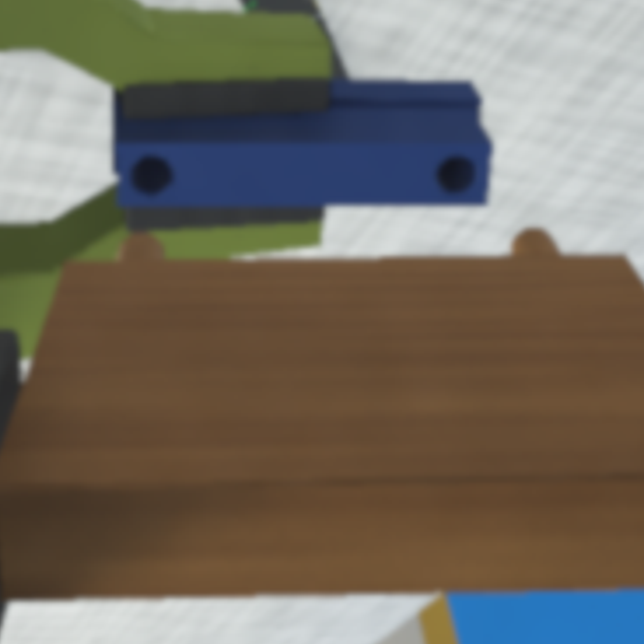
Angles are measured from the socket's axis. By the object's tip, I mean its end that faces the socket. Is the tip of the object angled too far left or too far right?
Too far right
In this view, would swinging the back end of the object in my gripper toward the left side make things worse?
Yes
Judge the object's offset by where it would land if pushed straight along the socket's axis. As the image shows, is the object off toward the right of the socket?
Yes
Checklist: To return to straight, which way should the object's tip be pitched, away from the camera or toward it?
The tip should be pitched 3.8° toward the camera.
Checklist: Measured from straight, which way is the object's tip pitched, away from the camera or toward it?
The tip is pitched 3.8° away from the camera.
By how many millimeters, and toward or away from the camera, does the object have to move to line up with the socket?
7.8 mm away from the camera.
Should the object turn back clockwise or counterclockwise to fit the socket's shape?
clockwise
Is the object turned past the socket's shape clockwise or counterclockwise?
counterclockwise
